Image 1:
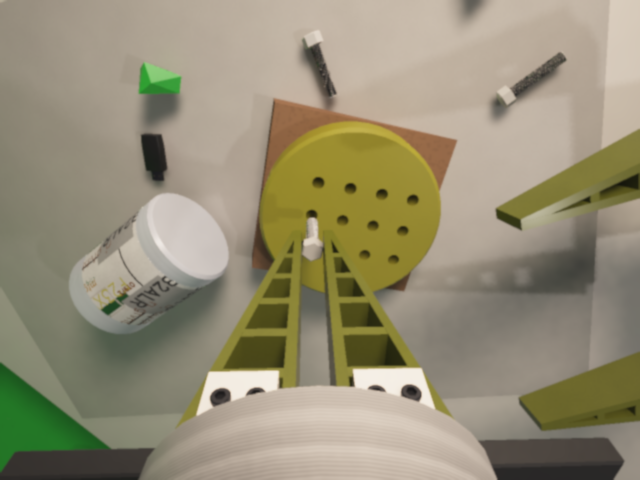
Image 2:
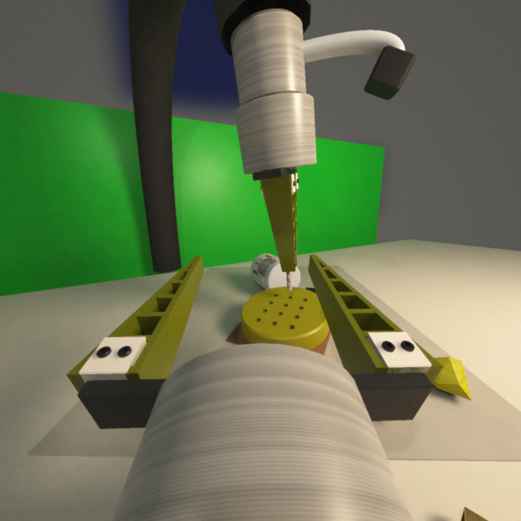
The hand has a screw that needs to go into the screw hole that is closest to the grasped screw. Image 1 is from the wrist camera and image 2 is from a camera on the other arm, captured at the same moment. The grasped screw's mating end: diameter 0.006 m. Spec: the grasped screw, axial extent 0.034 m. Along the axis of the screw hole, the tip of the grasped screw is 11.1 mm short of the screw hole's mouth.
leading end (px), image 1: [312, 222]
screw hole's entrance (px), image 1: [311, 215]
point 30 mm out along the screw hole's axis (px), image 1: [312, 238]
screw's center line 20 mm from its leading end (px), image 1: [312, 238]
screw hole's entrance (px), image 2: [289, 297]
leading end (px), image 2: [289, 290]
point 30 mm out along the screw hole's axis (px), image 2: [288, 276]
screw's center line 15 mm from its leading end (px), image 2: [289, 279]
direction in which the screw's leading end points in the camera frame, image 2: [0.10, 0.92, 0.37]
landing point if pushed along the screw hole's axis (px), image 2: [290, 297]
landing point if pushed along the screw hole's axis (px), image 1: [311, 214]

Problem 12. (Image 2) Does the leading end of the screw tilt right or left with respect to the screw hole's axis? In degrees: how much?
0°

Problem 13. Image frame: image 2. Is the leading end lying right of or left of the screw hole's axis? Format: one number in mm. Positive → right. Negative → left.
0.3
